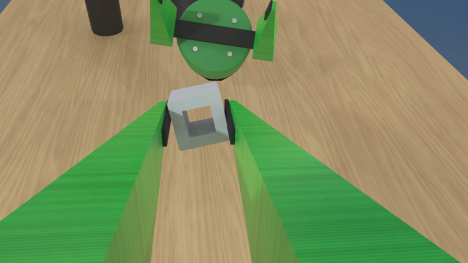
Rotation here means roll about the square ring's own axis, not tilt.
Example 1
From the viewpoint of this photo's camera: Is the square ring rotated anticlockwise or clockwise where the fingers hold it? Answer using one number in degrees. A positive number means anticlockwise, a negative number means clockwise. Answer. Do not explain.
+12
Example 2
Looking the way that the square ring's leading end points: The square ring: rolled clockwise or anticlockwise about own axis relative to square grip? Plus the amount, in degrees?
12 deg anticlockwise
